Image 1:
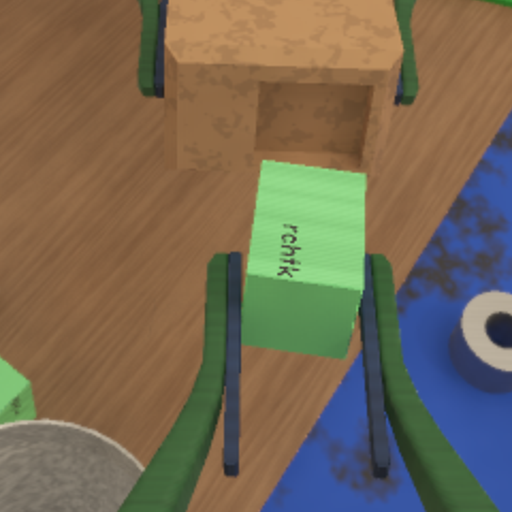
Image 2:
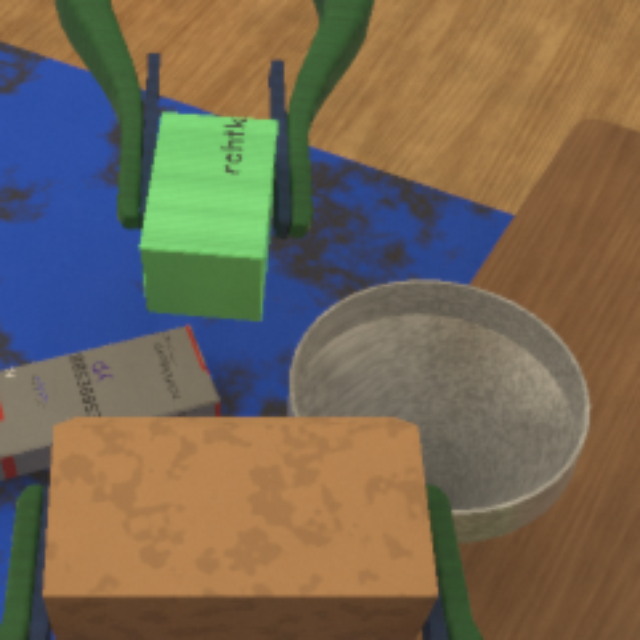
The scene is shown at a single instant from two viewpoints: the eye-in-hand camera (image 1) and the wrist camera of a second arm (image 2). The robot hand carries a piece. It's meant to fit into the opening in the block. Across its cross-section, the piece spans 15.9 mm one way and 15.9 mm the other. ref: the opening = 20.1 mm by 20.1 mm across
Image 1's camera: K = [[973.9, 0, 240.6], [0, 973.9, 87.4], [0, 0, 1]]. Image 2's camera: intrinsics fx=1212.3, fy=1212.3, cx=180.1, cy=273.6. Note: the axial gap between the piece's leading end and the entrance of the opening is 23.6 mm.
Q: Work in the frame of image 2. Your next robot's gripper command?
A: Swing the piece's back end 7° left, pivoting on its leading end. Shift the piece 3 mm left and 5 mm away from the camera. Then push it straight in.
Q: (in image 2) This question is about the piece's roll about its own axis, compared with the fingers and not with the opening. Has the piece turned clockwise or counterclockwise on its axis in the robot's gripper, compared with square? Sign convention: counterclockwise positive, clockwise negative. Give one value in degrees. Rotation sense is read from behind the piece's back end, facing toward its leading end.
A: -5
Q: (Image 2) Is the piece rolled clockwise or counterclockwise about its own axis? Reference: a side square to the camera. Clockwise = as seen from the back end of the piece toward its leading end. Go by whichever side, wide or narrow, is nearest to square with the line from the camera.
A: clockwise
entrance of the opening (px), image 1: (311, 126)
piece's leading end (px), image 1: (307, 202)
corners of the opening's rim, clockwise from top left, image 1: (259, 81), (374, 85), (360, 168), (252, 165)
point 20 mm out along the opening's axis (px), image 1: (319, 207)
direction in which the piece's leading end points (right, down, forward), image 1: [0.11, -0.61, 0.78]
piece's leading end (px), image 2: (202, 286)
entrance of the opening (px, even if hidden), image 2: (182, 466)
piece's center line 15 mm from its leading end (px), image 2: (214, 196)
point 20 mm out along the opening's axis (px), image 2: (182, 328)
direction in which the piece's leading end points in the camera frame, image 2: [-0.12, 0.83, -0.54]
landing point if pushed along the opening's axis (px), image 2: (204, 449)
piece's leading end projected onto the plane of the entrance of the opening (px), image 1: (299, 105)
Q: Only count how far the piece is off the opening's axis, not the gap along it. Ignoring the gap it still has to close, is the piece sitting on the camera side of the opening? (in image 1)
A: Yes
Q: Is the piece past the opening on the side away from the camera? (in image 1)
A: No
